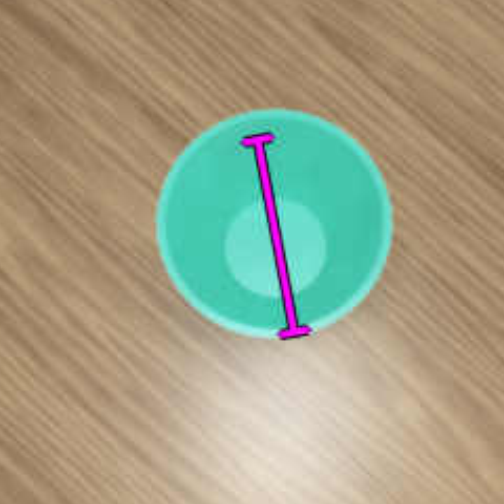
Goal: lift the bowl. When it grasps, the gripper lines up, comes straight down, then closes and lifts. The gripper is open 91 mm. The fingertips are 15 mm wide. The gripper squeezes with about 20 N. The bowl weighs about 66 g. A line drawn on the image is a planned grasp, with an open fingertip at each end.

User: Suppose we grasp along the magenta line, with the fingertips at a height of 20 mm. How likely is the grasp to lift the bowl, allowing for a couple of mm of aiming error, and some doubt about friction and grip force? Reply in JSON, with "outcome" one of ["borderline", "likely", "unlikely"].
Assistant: {"outcome": "unlikely"}
